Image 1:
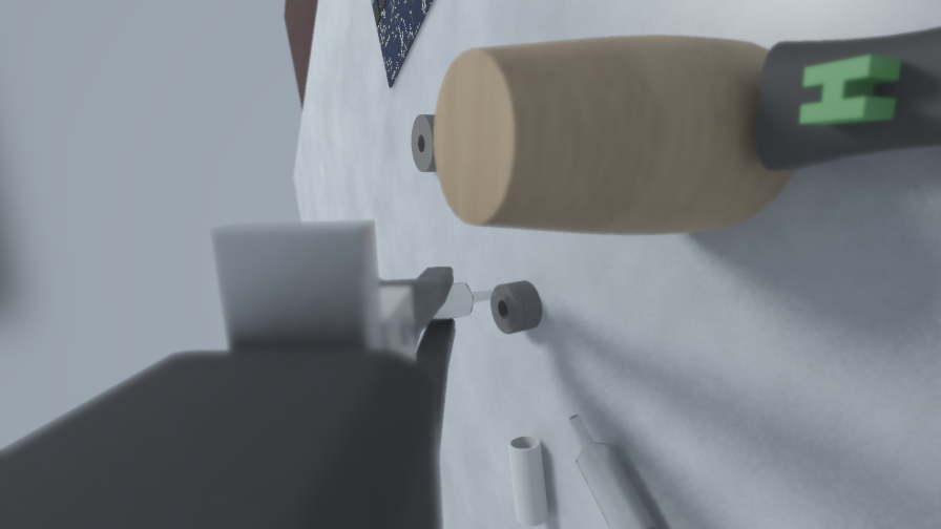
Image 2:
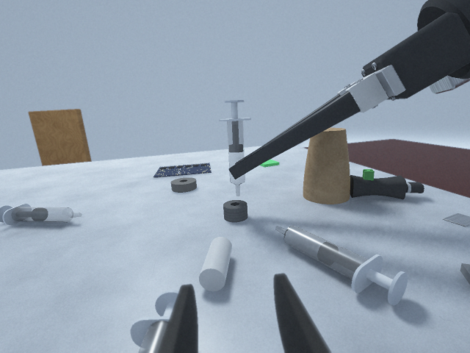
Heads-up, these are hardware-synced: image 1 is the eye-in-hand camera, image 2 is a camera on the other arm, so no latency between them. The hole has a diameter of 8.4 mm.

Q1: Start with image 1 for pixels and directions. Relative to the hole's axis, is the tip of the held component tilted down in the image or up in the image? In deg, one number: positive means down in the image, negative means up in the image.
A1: 1
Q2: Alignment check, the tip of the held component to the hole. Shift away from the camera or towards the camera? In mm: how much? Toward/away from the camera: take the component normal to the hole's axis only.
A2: away, 3.6 mm
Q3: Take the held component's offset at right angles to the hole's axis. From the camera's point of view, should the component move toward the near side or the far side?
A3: Toward the far side.
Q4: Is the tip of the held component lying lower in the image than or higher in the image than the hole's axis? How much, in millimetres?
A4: higher, 7.2 mm
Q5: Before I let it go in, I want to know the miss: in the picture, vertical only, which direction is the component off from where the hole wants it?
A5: Up
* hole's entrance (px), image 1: (502, 309)
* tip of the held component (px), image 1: (493, 294)
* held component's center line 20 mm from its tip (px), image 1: (451, 300)
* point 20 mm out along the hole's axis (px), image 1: (462, 317)
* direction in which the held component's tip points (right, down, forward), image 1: [0.88, -0.11, 0.47]
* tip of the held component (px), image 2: (238, 195)
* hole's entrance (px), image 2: (235, 204)
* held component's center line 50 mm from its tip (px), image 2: (235, 142)
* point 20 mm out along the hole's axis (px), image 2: (233, 183)
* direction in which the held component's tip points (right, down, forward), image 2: [0.04, 0.97, 0.25]
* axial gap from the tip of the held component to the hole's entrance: 5.1 mm
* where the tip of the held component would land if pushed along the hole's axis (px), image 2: (238, 200)
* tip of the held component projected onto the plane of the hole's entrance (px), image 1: (503, 292)
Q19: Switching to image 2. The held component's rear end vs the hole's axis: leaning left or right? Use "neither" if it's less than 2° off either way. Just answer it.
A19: neither
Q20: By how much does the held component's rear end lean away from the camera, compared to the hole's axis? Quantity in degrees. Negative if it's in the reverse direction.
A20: 1
